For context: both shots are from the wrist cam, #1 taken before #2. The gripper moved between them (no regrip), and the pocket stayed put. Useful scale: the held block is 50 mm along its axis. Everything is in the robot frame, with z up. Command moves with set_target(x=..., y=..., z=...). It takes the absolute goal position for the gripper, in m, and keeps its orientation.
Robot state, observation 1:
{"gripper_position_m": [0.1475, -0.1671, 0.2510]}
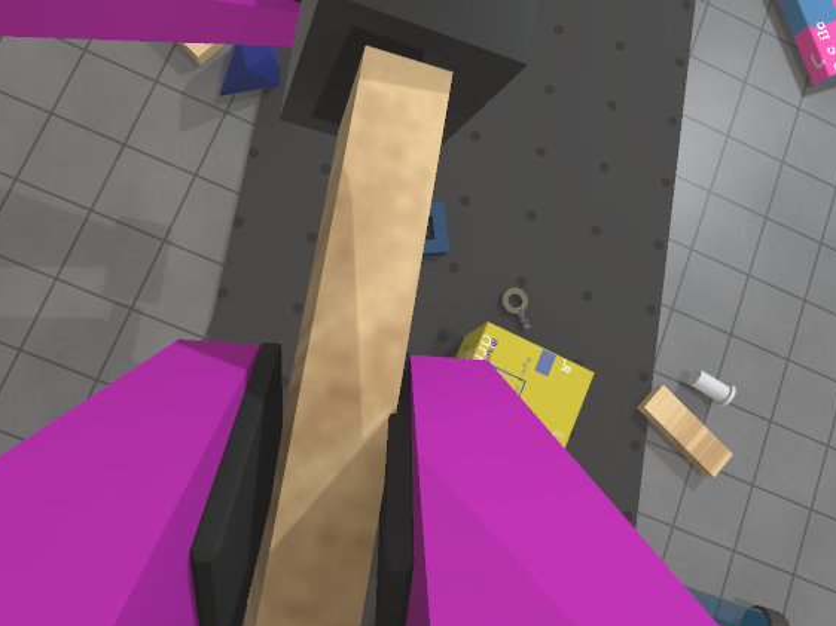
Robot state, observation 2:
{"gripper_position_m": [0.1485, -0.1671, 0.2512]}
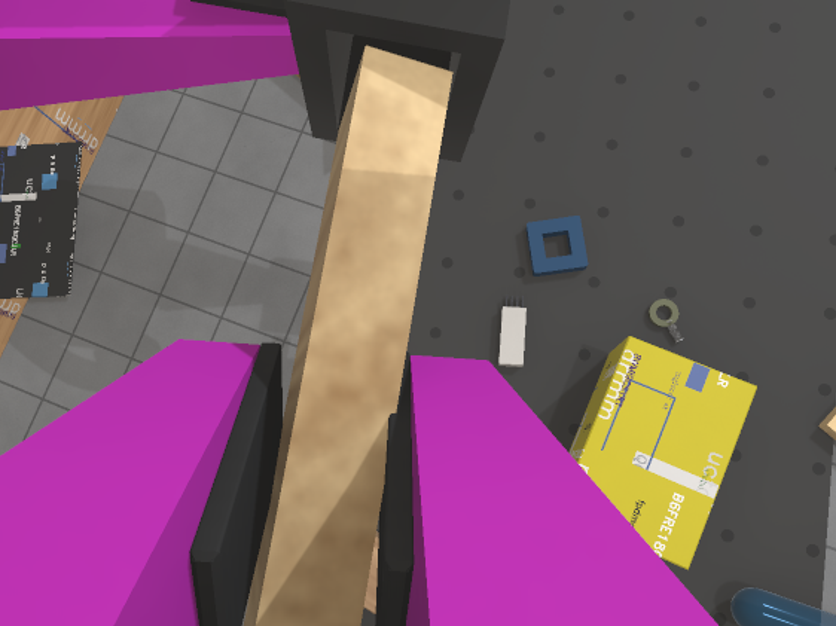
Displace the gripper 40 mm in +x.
set_target(x=0.1885, y=-0.1671, z=0.2512)
